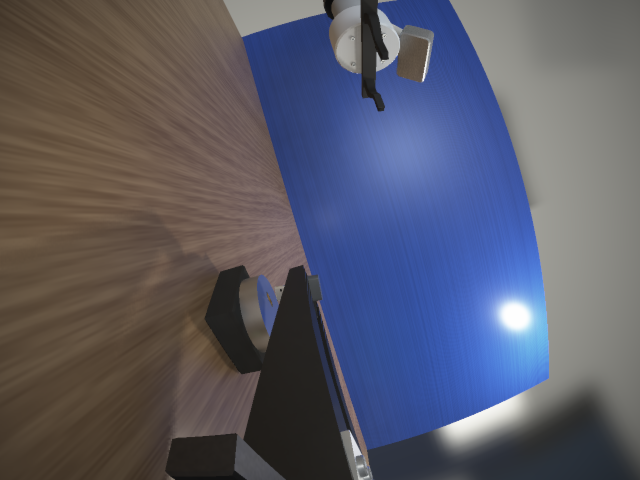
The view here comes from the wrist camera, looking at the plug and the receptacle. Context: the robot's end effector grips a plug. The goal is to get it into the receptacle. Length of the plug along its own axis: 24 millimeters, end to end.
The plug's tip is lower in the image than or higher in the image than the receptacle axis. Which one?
Higher
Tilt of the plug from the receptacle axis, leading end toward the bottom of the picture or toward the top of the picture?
Up
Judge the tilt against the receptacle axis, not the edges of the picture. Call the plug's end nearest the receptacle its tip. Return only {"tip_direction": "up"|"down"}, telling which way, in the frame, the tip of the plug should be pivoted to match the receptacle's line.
{"tip_direction": "down"}
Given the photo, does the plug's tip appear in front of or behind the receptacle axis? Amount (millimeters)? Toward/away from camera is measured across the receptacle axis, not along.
Can't tell exactly from this view: somewhere between 13 mm in front and 3 mm in front. A closer look or another angle would help.
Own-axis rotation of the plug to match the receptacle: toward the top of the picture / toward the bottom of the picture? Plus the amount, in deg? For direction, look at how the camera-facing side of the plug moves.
Unclear from this view: probably between 2° down and 33° down. A closer look or another angle would help.
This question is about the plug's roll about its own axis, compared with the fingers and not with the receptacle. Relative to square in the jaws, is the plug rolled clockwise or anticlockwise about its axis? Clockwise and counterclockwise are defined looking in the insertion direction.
Clockwise
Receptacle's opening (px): x=269, y=299
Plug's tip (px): x=276, y=293
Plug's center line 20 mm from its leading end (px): x=312, y=288
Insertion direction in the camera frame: [-0.96, 0.29, 0.05]
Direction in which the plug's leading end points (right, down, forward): [-0.98, 0.18, 0.08]
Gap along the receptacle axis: 5 mm
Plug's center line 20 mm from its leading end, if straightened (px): x=311, y=284
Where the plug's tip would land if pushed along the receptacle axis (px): x=266, y=296
